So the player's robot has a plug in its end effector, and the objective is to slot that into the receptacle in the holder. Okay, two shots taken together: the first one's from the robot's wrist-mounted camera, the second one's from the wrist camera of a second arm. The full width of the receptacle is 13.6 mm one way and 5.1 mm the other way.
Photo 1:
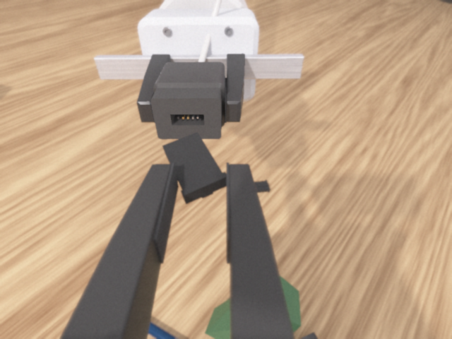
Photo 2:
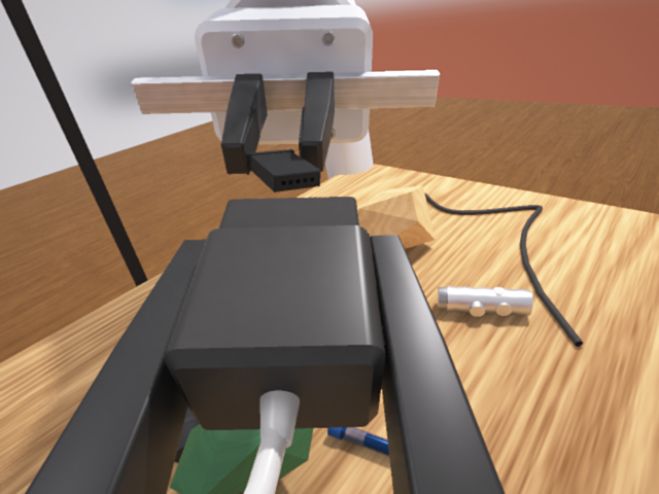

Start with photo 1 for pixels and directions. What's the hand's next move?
Tilt the plug's tail end 28° to the left and 3° toward the viewer, pivoting on its leading end. Turn it 6° clockwise, as seen from its tail end. Move the plug 1.7 mm away from the viewer. Then slide it straight in.

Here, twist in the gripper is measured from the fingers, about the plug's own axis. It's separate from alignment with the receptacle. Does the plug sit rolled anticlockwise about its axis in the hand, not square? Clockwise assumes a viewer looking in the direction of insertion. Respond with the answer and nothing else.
yes
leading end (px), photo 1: (181, 142)
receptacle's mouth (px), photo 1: (187, 119)
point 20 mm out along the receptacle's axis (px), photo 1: (181, 148)
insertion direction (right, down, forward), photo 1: [0.00, -0.64, 0.77]
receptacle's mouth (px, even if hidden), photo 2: (294, 232)
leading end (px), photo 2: (298, 181)
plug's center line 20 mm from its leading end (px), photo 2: (272, 161)
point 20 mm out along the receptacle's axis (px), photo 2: (299, 185)
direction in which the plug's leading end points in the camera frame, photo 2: [0.45, 0.43, -0.78]
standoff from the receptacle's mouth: 19.1 mm
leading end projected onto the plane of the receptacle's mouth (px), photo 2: (294, 226)
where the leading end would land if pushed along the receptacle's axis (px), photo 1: (187, 116)

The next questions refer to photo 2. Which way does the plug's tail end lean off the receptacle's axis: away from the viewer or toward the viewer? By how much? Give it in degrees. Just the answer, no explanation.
away, 15°
